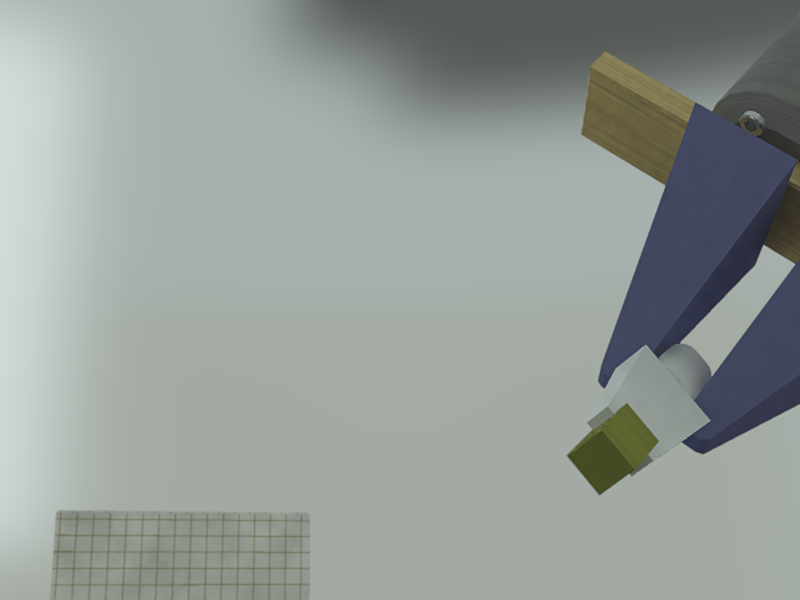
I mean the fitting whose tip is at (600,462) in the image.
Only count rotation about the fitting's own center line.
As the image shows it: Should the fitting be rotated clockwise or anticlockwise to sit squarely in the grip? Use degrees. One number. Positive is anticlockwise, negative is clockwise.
19
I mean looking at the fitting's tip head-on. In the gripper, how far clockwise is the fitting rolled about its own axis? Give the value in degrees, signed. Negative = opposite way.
19
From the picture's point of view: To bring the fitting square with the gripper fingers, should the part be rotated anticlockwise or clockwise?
anticlockwise
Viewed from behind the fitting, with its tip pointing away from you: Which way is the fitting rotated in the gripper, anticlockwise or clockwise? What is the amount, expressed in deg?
anticlockwise, 19°
